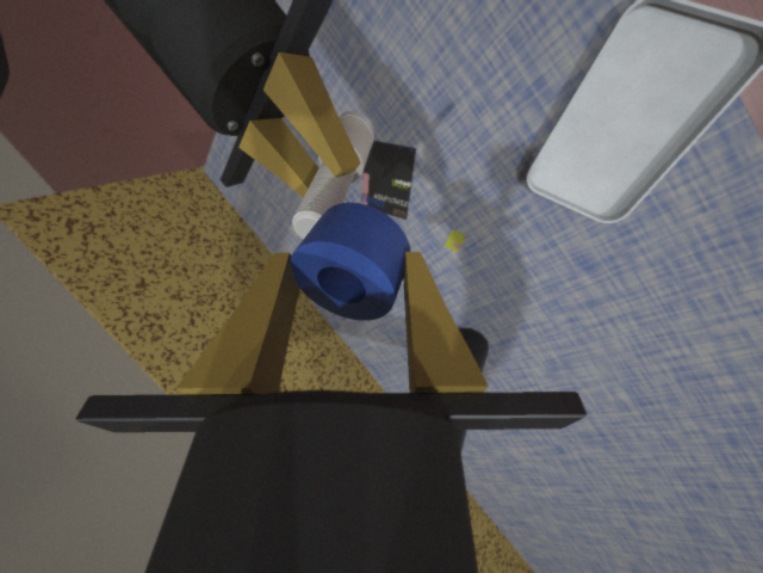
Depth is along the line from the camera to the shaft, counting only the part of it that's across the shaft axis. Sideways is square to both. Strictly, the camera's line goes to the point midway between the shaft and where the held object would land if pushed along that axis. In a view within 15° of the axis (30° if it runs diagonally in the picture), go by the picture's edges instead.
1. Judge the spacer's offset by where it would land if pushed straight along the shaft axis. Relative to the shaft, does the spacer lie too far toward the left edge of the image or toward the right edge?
It lies too far toward the right edge.

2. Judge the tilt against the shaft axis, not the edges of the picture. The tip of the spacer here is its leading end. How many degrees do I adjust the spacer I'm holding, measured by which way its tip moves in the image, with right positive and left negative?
-10°

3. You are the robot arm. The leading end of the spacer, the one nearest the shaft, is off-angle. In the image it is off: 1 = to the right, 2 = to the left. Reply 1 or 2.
1

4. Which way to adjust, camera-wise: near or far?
Far.

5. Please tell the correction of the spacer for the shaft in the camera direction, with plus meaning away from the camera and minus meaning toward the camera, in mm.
+8.4 mm
